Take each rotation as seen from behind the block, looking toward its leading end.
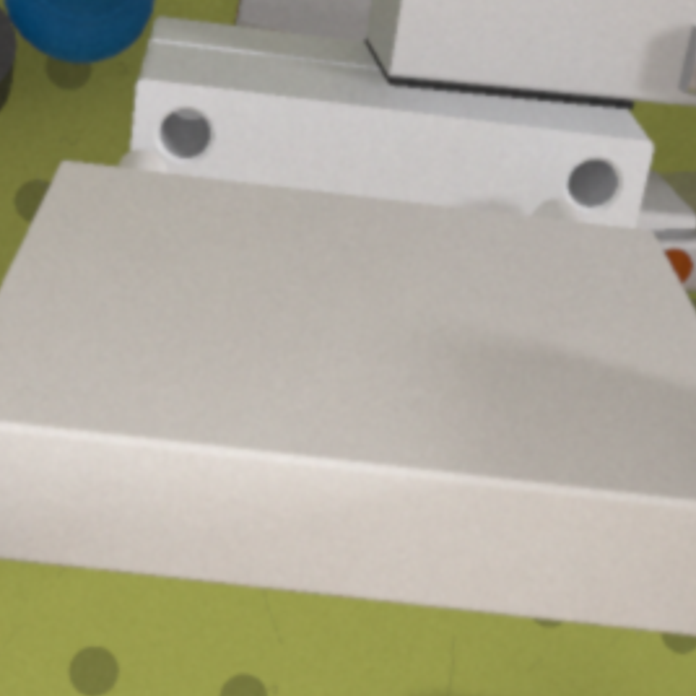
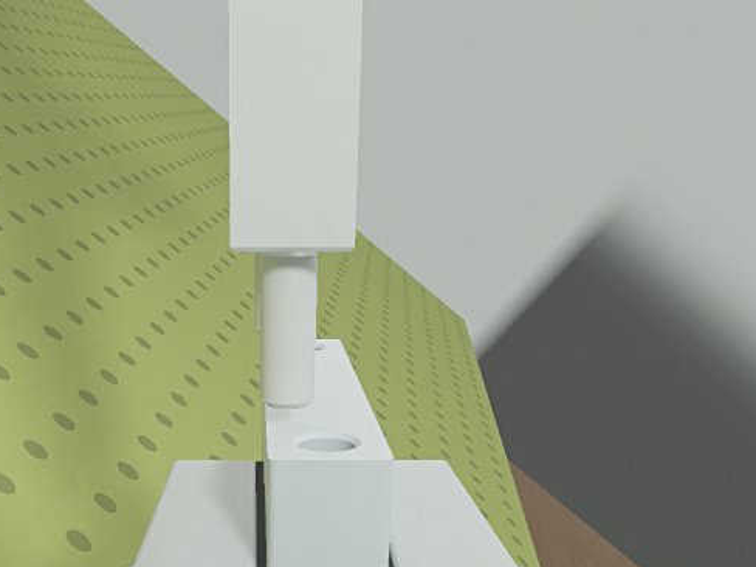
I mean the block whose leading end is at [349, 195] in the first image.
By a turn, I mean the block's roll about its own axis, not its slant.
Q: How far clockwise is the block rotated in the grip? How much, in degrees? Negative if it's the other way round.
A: 6
